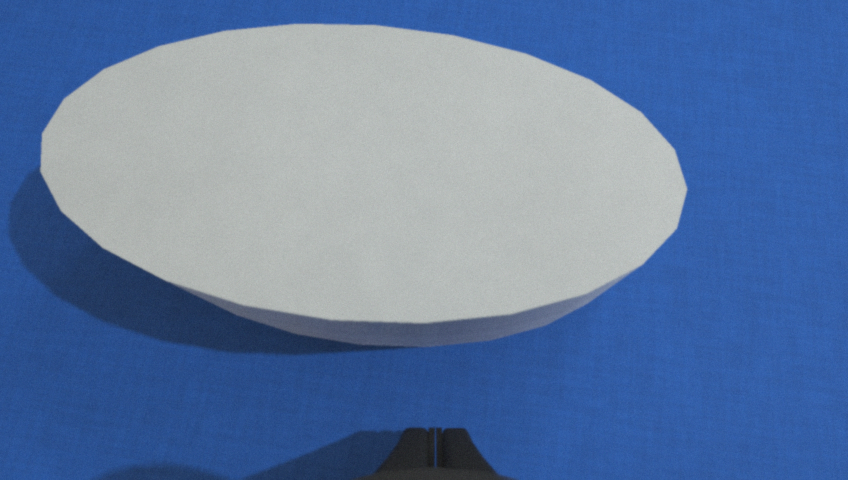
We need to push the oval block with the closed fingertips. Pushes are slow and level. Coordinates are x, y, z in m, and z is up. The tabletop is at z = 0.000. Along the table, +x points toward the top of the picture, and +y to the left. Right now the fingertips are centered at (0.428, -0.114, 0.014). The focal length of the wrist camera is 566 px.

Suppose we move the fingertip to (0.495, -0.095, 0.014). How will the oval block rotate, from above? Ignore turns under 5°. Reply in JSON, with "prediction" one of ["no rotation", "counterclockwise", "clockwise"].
{"prediction": "no rotation"}

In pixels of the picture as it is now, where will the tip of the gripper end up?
(361, 179)

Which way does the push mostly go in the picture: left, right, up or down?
up

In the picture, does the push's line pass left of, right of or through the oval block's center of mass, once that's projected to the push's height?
Through it

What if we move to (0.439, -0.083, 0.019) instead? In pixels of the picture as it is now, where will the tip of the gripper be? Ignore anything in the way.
(298, 393)

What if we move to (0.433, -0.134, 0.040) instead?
(537, 422)
